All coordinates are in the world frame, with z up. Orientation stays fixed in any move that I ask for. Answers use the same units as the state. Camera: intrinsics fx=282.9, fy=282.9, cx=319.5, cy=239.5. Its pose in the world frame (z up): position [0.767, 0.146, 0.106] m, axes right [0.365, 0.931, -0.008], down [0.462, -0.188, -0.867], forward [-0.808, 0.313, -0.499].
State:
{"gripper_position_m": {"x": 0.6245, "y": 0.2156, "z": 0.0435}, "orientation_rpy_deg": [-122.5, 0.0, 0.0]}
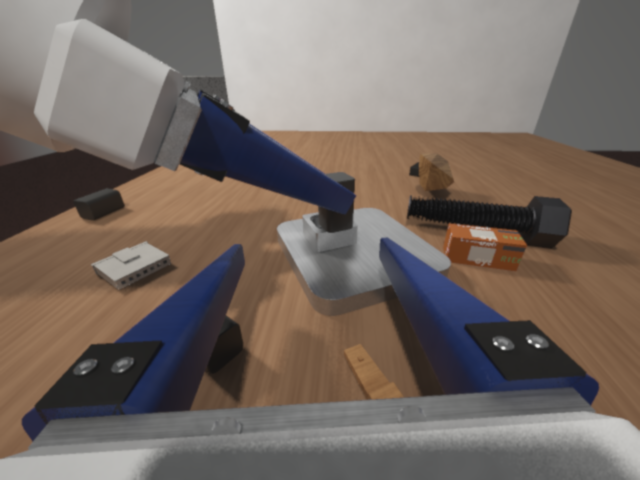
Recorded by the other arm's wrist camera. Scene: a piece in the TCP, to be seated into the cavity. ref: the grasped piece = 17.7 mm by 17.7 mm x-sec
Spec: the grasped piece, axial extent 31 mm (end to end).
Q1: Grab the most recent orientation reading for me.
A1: [-122.5, 0.0, 0.0]
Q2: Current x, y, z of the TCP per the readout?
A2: {"x": 0.6245, "y": 0.2156, "z": 0.0435}
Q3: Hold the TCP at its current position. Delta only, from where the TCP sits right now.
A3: {"x": 0.0000, "y": 0.0000, "z": 0.0000}
